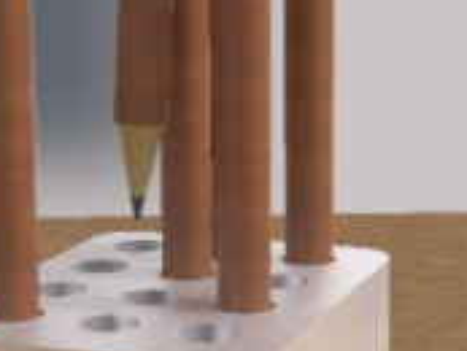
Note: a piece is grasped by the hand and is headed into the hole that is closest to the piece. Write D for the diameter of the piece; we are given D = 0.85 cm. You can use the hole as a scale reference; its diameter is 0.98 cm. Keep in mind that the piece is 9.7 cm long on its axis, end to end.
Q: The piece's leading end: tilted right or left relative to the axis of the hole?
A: Left
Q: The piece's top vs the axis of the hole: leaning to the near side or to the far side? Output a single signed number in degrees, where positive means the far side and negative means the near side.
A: 2.1
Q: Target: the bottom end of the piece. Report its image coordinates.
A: (136, 219)
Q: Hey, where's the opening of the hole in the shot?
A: (149, 297)
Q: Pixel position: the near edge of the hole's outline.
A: (149, 305)
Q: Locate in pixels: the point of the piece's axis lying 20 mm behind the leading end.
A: (141, 92)
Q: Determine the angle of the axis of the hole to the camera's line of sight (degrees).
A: 75.1
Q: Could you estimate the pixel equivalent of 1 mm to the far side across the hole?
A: 1.6
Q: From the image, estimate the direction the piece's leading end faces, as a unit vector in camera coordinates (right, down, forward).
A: [-0.04, 0.98, 0.19]
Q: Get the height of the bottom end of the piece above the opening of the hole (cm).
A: 1.34
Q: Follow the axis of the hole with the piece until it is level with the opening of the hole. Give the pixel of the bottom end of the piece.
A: (138, 301)
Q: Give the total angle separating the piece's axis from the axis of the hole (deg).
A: 3.9
